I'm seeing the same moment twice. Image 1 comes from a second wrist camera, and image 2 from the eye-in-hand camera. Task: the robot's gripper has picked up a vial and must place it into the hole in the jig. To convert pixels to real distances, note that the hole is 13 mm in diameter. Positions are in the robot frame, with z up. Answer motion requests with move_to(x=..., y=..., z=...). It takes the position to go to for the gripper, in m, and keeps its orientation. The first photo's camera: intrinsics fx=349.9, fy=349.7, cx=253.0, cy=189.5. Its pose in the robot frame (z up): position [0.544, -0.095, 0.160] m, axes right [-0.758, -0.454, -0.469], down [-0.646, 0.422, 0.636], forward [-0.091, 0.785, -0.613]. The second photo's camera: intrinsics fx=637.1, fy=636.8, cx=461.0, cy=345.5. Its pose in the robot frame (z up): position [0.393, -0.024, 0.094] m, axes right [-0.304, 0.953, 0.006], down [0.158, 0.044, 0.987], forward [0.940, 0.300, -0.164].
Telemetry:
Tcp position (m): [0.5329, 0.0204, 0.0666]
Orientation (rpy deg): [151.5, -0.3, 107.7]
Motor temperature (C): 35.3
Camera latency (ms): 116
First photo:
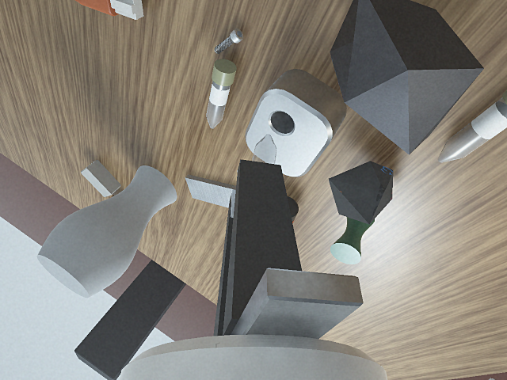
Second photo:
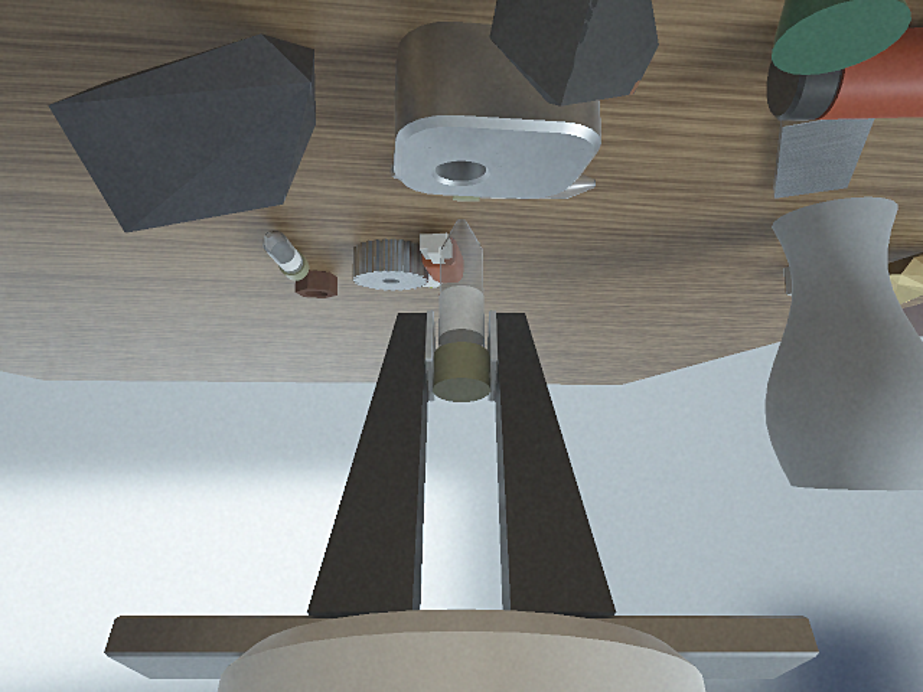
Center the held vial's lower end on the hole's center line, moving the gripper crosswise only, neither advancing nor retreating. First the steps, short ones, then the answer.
Now at [0.5329, 0.0204, 0.0666]
Move by [-0.0011, -0.0005, 0.0000]
x: 0.5329 - 0.0011 = 0.5318
y: 0.0204 - 0.0005 = 0.0199
z: 0.0666 + 0.0000 = 0.0666
So: move_to(x=0.5318, y=0.0199, z=0.0666)
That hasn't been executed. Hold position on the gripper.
move_to(x=0.5329, y=0.0204, z=0.0666)
